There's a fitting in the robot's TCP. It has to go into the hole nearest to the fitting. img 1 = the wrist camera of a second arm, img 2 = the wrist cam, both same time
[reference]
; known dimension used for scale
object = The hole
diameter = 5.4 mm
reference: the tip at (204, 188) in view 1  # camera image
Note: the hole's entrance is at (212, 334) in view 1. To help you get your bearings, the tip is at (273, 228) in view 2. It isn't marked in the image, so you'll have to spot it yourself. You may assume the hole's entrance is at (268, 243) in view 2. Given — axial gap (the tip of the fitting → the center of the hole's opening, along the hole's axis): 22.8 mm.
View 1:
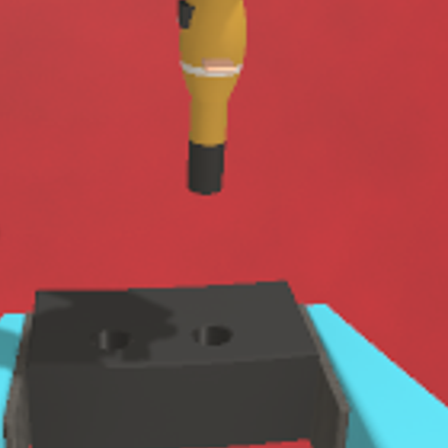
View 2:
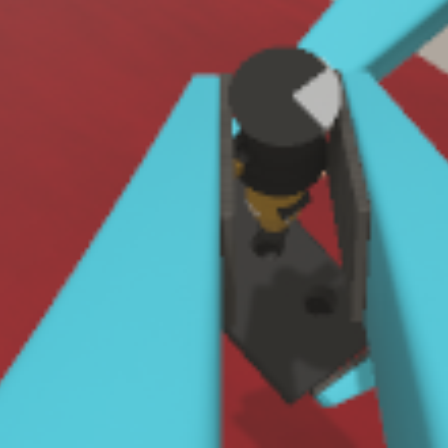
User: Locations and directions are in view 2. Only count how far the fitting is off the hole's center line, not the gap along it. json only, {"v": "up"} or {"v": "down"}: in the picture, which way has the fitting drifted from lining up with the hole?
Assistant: {"v": "down"}
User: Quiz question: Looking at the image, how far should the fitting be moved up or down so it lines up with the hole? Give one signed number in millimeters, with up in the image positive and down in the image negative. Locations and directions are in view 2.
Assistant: +2 mm
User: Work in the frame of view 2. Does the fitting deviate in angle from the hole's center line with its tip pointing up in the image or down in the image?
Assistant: Down
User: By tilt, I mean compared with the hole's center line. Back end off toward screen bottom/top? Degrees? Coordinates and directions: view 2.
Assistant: Toward screen top, 3°
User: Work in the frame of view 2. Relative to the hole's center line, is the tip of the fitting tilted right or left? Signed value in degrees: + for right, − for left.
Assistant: 1
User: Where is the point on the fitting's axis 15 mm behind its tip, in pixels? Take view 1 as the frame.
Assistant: (210, 81)
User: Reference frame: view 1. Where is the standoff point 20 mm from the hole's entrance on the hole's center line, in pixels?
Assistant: (215, 209)
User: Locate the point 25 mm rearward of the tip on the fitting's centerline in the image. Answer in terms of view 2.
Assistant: (277, 184)
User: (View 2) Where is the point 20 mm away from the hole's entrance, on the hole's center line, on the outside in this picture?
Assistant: (272, 221)
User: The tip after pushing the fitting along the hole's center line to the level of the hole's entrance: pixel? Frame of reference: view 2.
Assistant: (269, 253)
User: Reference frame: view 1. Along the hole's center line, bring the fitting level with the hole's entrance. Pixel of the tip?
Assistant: (201, 331)
